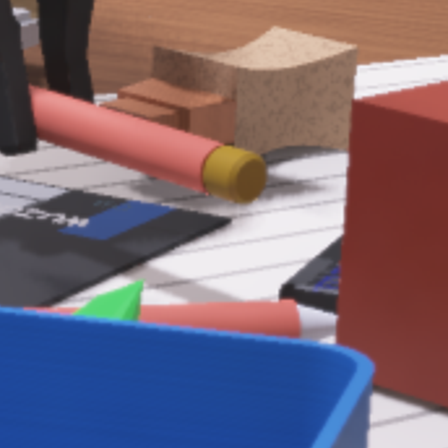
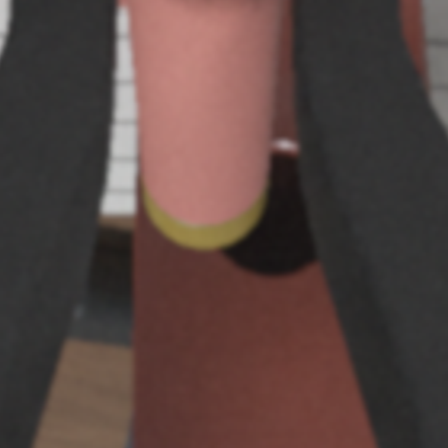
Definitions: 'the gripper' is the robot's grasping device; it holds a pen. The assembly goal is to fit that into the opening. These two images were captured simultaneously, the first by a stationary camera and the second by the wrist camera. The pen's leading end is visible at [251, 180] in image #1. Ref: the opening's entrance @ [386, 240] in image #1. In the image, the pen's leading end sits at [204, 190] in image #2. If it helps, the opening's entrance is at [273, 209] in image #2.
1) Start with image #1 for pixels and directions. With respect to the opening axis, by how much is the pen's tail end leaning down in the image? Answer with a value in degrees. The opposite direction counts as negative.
-1
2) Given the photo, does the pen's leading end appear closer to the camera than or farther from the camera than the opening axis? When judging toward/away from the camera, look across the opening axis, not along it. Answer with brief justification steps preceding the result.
Image #1: leading end at [251, 180], opening at [386, 240]
Image #2: leading end at [204, 190], opening at [273, 209]
Let g be the gap along the axis, d the offset away from image #1's camera, and s the offset downward in image #1
s ≈ -4.2 mm
In image #1 it looks 28.1 mm out along the axis: 0.8 g - 0.59 d = 28.1
In image #2 it looks -4.8 mm across the axis (right is positive): 1.0 d + 0.01 s = -4.8
Solving: g = 31.6 mm, d = -4.8 mm
So: Closer
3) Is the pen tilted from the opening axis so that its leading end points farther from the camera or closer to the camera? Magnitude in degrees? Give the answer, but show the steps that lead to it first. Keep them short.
Leading end at [251, 180]
50 mm back along its center line: [85, 128]
If it were straight, that would be at [64, 129]
The difference has a component of 18.5 px farther from the camera
At about 3.41 px/mm, that's 18.5 / 3.41 = 5.4 mm
Its tail end leans asin(5.4 / 50) = 6° that way, so its leading end points closer to the camera
So: Closer, 6°
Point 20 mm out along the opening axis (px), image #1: [305, 217]
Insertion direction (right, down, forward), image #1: [0.82, 0.18, -0.54]
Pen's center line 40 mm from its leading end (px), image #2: [204, 43]
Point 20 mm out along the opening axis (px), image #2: [254, 157]
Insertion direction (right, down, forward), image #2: [0.11, 0.37, 0.92]
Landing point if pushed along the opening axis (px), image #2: [241, 268]
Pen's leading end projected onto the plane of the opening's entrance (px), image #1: [377, 214]
